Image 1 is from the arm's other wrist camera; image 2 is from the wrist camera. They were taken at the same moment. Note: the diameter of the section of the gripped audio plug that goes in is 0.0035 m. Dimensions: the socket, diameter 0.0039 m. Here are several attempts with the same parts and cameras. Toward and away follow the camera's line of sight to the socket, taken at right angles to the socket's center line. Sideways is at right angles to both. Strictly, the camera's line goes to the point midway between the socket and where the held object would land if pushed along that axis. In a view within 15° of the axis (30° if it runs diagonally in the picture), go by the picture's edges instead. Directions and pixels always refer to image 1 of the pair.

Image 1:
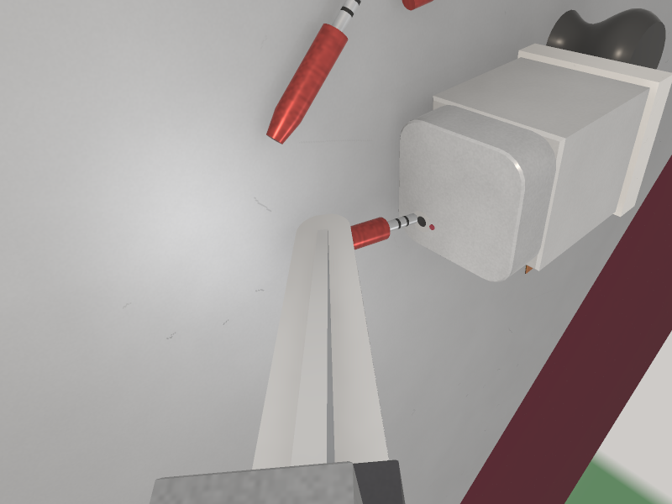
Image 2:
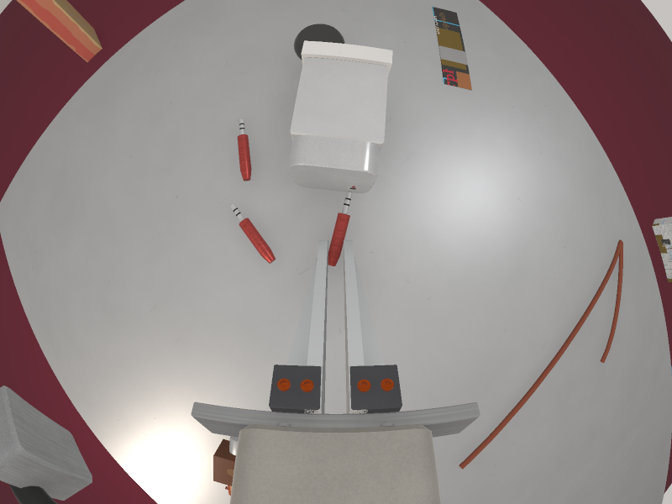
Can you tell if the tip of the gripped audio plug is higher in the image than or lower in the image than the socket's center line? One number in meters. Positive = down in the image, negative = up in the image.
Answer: -0.0021

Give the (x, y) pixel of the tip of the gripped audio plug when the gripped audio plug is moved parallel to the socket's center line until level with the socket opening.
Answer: [418, 215]

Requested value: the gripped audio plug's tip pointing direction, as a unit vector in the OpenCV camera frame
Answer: [0.82, -0.27, 0.51]

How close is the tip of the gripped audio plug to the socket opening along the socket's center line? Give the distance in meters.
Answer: 0.0018 m

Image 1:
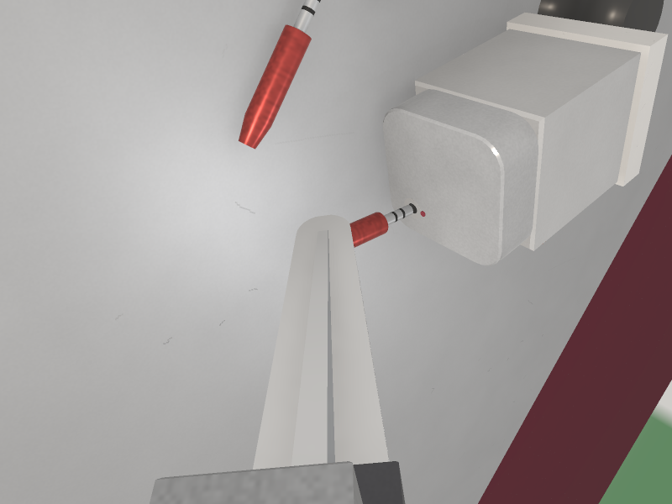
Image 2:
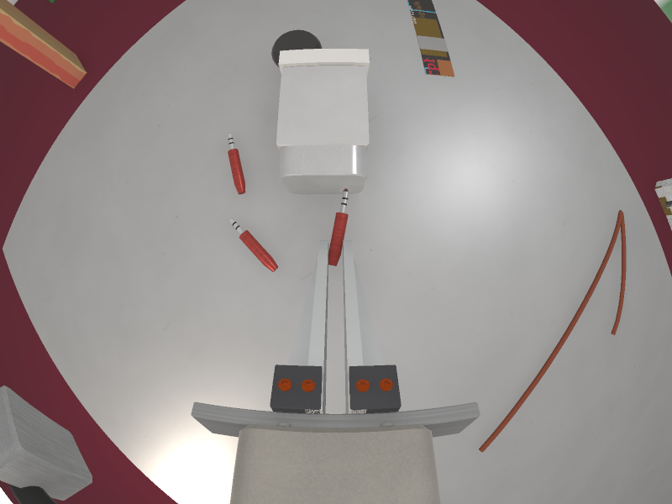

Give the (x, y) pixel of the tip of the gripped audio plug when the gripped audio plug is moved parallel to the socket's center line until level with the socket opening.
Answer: [411, 208]

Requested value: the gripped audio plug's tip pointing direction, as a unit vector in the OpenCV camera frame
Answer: [0.77, -0.35, 0.53]

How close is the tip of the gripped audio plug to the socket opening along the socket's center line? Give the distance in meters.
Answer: 0.0004 m

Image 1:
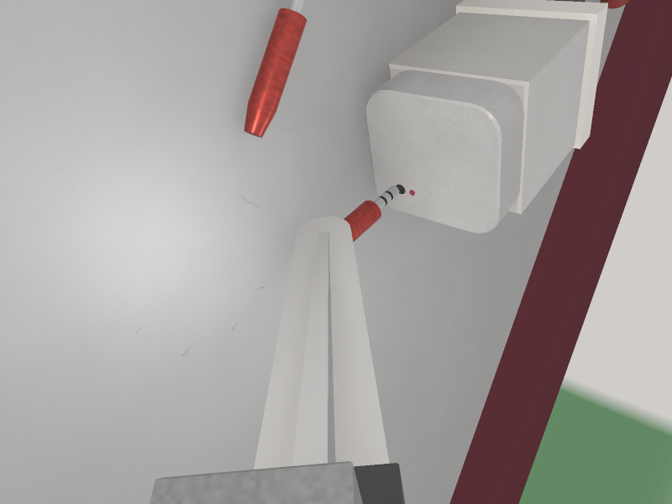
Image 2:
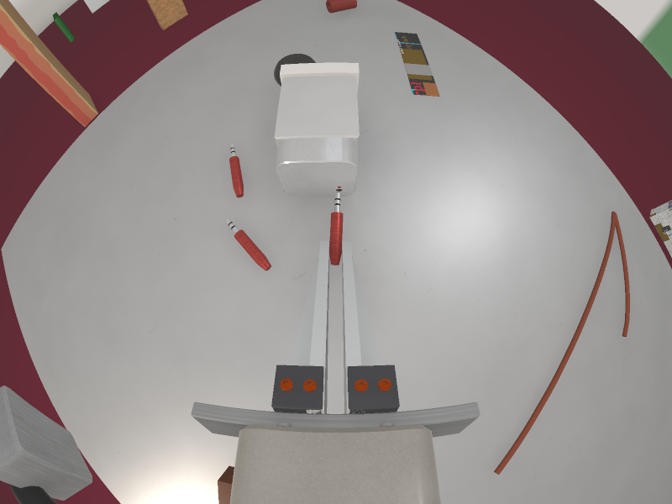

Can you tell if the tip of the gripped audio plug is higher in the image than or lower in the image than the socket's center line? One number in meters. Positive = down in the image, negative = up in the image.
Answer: -0.0010

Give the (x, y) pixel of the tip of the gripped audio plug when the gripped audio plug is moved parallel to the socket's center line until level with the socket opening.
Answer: [398, 186]

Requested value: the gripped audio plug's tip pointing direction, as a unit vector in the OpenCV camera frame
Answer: [0.62, -0.54, 0.57]

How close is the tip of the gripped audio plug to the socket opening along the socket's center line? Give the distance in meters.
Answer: 0.0017 m
